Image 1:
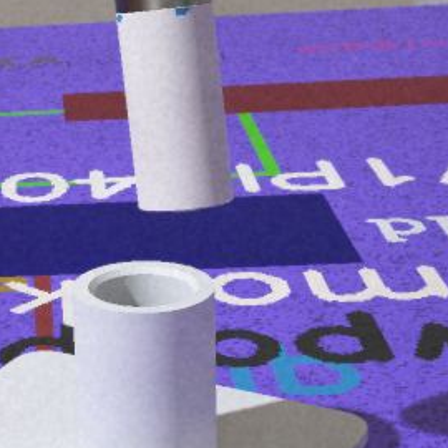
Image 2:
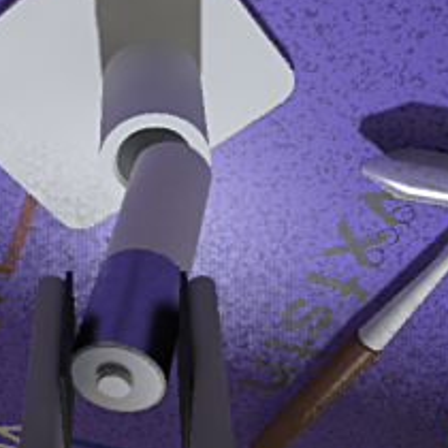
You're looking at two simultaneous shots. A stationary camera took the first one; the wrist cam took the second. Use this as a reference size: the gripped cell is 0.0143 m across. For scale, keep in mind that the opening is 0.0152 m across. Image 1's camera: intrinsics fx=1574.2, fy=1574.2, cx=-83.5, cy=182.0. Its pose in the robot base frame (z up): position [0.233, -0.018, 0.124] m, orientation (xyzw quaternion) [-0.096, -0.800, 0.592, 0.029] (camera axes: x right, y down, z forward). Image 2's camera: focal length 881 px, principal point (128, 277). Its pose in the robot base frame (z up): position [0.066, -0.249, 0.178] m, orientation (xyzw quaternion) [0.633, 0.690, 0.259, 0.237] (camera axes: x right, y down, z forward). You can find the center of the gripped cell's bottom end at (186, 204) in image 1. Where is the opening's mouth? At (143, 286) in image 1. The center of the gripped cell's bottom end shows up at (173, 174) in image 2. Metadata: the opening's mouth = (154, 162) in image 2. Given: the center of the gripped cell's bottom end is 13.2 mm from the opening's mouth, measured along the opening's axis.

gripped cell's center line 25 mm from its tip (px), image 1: (167, 40)
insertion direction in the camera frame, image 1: [0.07, 0.95, 0.30]
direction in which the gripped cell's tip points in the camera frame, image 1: [0.13, 0.98, 0.12]
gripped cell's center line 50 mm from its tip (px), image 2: (116, 380)
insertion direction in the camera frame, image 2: [0.00, -0.66, 0.75]
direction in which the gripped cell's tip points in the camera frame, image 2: [0.20, -0.66, 0.73]
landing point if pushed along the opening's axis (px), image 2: (170, 135)
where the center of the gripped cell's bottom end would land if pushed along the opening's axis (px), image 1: (187, 285)
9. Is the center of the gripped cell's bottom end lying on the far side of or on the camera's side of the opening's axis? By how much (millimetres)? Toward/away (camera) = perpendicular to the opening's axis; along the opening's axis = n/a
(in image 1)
camera's side, 0.1 mm
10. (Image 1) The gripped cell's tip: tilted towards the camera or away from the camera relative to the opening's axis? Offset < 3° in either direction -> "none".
towards
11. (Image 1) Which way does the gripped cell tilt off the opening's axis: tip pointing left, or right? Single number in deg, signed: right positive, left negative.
5
